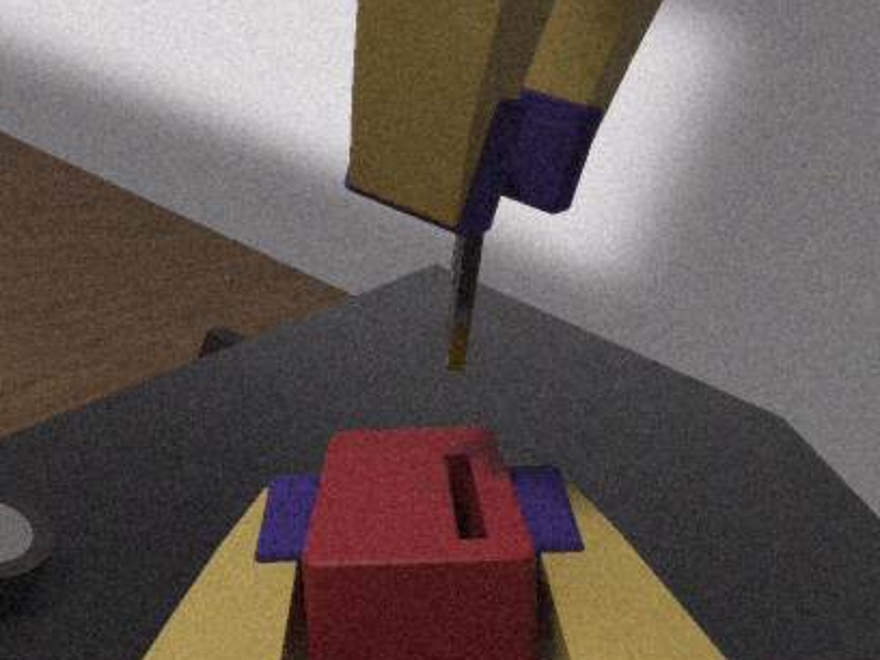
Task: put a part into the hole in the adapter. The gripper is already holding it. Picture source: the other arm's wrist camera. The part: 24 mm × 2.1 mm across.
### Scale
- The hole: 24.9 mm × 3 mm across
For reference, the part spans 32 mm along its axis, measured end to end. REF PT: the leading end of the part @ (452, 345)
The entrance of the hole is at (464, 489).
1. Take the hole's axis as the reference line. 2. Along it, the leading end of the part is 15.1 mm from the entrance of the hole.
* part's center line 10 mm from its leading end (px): (462, 271)
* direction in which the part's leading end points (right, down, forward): [-0.12, 0.98, 0.12]
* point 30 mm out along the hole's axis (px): (452, 241)
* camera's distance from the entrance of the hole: 10.2 cm
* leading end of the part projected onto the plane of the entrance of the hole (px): (457, 456)

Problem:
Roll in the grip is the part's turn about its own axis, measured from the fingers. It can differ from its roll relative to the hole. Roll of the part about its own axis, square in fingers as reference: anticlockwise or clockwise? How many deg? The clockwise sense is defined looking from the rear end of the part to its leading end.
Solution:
anticlockwise, 27°

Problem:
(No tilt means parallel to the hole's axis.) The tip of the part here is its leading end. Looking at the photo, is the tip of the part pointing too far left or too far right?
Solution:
It's pointing too far left.

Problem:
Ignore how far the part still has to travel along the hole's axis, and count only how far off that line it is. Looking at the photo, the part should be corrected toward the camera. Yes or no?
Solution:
Yes

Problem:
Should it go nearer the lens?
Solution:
Yes

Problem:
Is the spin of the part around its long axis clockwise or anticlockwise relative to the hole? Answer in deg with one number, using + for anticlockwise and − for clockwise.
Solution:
-2

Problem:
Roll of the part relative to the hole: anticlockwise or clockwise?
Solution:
clockwise
